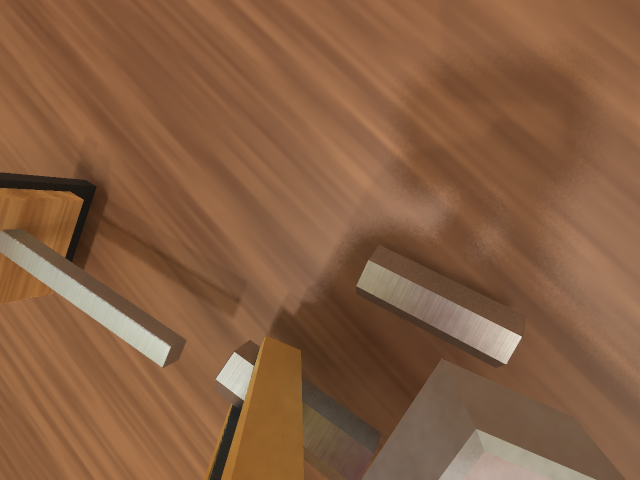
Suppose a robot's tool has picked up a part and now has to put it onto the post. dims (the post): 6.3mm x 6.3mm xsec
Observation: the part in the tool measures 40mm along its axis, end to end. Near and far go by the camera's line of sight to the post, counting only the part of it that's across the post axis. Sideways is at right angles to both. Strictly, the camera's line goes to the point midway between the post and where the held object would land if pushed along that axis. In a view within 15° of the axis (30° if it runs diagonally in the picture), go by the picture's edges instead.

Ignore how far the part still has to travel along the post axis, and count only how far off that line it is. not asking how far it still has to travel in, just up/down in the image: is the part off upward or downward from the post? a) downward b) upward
b
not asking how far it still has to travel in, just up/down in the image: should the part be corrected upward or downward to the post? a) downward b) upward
a
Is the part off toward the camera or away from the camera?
away from the camera
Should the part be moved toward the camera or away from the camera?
toward the camera
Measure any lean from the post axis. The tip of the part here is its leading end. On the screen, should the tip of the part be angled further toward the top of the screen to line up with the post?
No
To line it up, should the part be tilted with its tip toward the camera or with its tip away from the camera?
Tilt it 2° with its tip away from the camera.
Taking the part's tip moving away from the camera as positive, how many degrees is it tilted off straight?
-2°
